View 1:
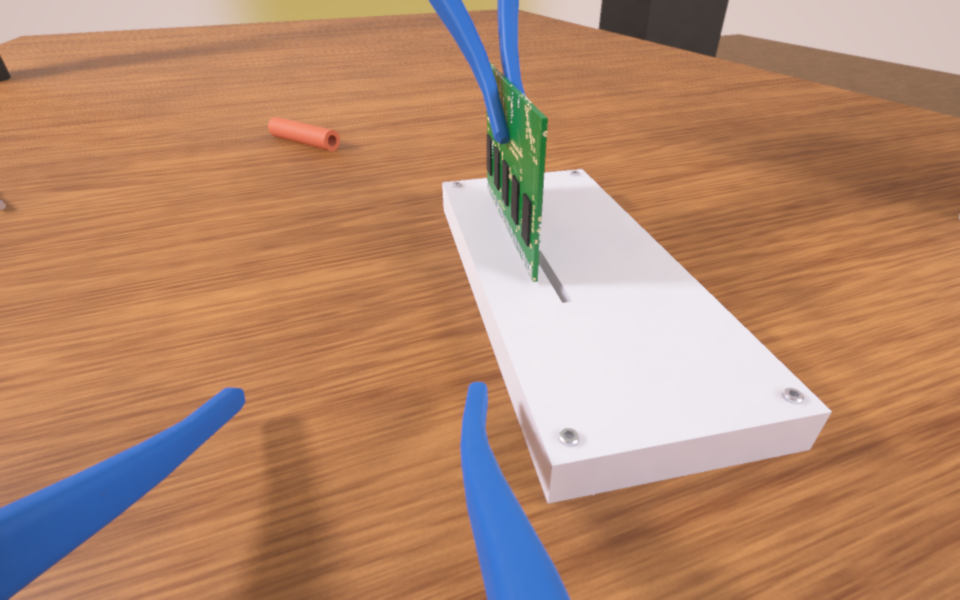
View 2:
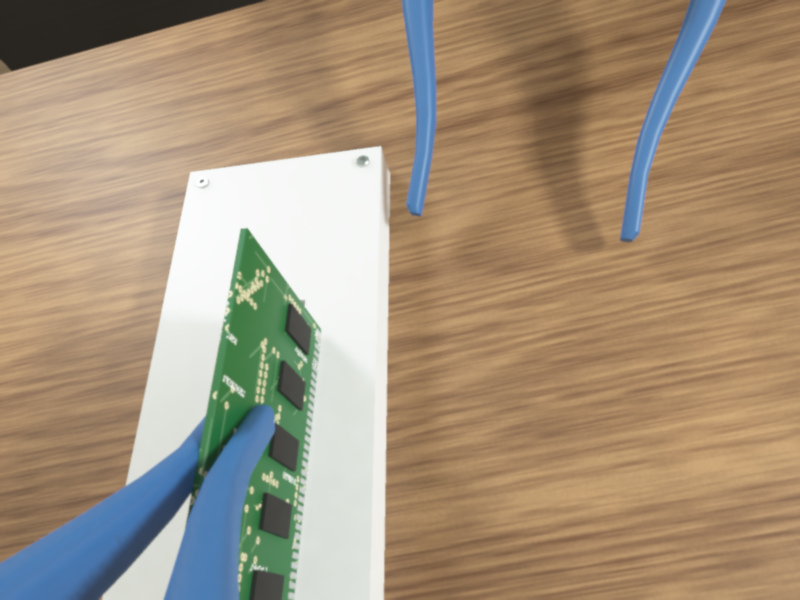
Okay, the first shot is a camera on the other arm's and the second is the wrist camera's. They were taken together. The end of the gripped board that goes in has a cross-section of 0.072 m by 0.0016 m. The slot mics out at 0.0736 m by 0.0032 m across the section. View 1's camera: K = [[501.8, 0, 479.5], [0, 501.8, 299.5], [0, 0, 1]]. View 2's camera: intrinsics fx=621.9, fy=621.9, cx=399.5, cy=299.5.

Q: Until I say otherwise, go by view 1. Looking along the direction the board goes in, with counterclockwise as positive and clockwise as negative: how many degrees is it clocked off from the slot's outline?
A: -2°
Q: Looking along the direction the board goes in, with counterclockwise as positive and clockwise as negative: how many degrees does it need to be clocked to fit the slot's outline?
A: 2°
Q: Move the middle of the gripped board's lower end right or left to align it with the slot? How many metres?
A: Right, 0.008 m
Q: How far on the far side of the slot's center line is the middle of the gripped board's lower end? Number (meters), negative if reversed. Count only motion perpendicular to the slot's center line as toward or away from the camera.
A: 0.008
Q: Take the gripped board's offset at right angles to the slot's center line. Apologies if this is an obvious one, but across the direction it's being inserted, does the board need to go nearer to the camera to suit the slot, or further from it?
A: nearer
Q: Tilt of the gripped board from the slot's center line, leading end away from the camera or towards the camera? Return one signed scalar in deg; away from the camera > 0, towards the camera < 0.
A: 0
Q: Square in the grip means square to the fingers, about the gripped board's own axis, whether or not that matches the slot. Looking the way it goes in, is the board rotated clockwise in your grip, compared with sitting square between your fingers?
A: Yes
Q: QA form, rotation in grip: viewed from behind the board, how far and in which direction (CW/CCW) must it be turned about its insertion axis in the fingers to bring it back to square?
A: 2° CCW
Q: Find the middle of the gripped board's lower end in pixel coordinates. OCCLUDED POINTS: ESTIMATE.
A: [508, 227]
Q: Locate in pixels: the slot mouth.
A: [530, 241]
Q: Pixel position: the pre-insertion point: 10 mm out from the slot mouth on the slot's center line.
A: [531, 215]
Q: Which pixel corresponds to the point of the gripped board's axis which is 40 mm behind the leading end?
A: [510, 112]
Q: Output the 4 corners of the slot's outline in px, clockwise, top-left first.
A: [500, 199], [508, 198], [572, 301], [562, 303]
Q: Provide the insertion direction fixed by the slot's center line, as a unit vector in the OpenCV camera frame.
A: [0.01, 0.81, 0.58]
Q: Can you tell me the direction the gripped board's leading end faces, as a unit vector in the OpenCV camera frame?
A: [0.01, 0.81, 0.58]
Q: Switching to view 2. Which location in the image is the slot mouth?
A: [288, 430]
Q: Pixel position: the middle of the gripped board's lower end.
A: [304, 466]
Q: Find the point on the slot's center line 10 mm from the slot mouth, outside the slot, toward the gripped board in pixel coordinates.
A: [273, 418]
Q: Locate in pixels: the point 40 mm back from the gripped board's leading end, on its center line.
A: [232, 415]
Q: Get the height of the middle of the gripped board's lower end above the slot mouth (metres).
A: 0.001 m
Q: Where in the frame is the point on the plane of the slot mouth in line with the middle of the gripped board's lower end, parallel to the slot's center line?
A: [306, 467]
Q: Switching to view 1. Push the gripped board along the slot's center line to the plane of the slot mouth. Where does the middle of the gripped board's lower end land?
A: [508, 230]
